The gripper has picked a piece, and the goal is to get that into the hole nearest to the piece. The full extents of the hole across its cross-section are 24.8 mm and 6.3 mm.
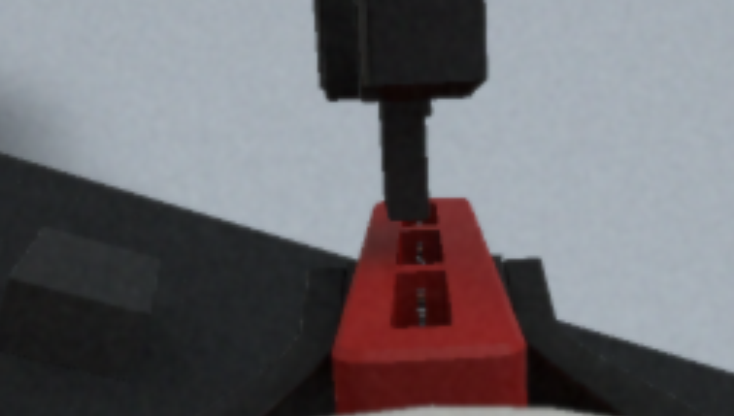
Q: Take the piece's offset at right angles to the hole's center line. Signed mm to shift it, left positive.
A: -2 mm

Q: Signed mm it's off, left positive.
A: 2 mm

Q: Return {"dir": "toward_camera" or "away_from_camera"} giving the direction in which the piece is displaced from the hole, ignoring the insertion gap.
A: {"dir": "away_from_camera"}

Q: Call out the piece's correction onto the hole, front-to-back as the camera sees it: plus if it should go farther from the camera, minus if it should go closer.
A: -4 mm
